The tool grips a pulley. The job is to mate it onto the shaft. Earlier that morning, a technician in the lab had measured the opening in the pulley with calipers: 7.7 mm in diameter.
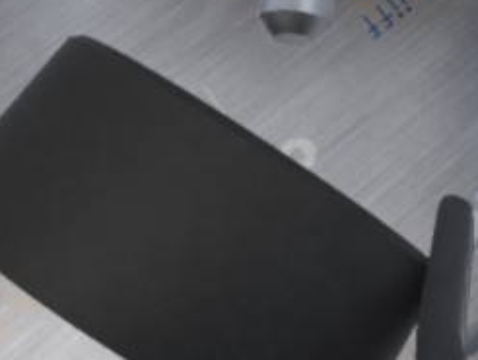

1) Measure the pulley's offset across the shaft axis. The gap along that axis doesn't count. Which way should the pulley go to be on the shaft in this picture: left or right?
right
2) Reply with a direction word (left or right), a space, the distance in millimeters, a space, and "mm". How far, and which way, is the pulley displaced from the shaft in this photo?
left 1.4 mm
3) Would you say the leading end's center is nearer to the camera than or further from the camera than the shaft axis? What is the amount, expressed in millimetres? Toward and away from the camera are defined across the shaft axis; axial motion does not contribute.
4.9 mm further
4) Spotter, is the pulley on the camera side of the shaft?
No
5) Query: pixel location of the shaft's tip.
(292, 39)
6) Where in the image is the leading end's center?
(262, 158)
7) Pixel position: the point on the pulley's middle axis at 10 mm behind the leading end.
(199, 247)
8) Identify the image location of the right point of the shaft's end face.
(312, 41)
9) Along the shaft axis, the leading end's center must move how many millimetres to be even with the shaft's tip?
11.2 mm
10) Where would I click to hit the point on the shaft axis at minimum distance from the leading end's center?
(278, 150)
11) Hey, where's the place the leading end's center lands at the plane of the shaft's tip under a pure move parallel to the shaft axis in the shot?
(277, 51)
